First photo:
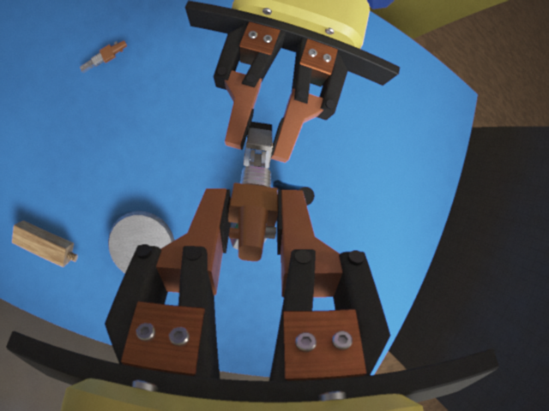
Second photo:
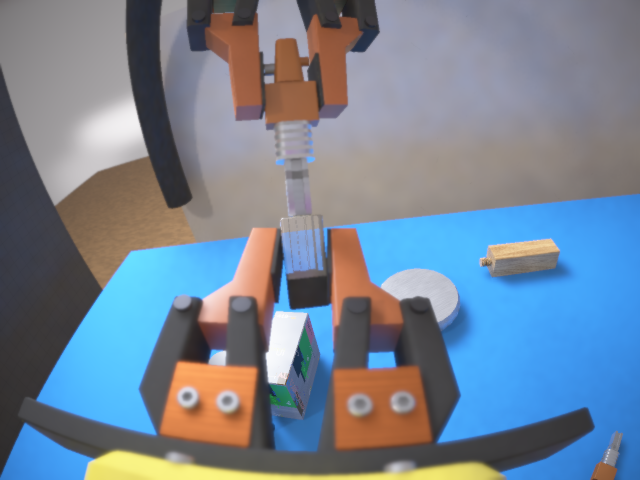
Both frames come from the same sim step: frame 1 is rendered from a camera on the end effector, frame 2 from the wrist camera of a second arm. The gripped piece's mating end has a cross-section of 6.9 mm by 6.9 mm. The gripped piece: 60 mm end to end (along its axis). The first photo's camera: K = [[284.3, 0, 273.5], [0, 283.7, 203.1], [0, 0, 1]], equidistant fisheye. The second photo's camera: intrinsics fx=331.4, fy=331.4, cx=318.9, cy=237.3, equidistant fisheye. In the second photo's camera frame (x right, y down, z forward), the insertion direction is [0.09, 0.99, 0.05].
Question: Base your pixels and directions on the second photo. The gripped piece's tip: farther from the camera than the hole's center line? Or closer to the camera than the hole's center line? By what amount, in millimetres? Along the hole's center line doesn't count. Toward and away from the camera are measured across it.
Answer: 0.0 mm
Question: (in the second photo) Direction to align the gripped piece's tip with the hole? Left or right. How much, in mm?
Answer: 0.0 mm
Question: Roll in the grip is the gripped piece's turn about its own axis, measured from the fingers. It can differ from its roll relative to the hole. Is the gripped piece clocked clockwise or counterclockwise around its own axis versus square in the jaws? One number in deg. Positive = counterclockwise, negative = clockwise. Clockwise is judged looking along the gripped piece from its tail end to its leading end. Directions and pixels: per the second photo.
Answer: -7
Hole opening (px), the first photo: [257, 156]
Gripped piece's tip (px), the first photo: [257, 156]
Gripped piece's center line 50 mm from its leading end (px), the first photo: [251, 230]
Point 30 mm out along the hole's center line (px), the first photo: [254, 194]
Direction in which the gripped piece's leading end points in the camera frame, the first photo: [-0.01, -0.62, 0.78]
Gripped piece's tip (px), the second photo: [300, 215]
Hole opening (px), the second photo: [300, 216]
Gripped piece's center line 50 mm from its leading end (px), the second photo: [287, 68]
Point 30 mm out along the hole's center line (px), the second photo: [291, 124]
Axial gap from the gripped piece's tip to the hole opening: 0.4 mm
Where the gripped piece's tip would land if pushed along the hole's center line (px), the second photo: [300, 216]
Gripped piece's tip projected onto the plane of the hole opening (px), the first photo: [257, 156]
